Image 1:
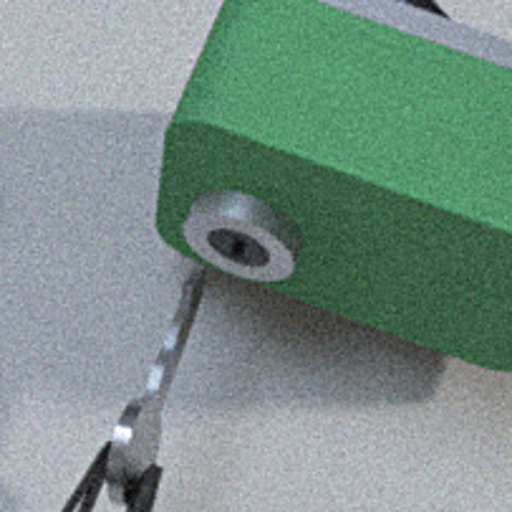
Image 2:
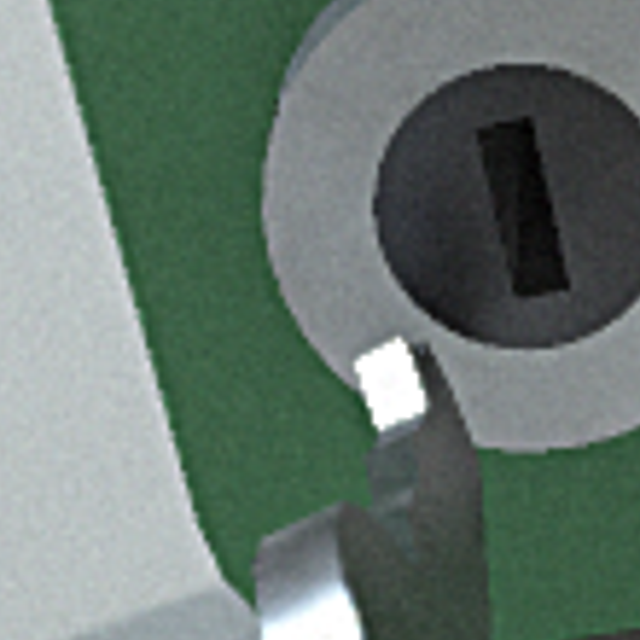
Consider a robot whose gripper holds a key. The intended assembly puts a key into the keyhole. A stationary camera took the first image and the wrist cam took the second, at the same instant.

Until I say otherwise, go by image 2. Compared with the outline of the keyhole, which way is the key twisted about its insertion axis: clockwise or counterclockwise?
It's twisted counterclockwise.
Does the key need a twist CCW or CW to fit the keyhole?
It needs a 14° twist CW.
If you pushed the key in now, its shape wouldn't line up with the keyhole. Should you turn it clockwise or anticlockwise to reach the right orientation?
Turn it clockwise.
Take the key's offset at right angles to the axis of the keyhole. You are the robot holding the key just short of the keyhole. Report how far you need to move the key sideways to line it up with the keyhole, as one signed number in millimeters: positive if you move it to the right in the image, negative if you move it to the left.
+4.6 mm
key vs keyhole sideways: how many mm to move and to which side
4.6 mm, right
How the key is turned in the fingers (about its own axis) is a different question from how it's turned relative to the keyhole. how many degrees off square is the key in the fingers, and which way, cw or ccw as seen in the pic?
28° ccw
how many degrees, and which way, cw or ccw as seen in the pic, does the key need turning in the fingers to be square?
28° cw
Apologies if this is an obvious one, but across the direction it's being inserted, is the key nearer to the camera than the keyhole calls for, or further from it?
further
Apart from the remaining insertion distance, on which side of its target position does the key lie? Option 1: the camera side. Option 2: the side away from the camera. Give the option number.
2
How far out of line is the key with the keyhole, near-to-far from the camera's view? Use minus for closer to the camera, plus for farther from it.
+6.7 mm
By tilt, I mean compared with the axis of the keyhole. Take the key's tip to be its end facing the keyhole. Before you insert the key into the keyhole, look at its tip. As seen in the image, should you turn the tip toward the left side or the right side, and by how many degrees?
The right side, 3 degrees
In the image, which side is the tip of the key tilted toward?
Left
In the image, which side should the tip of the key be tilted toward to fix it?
Right
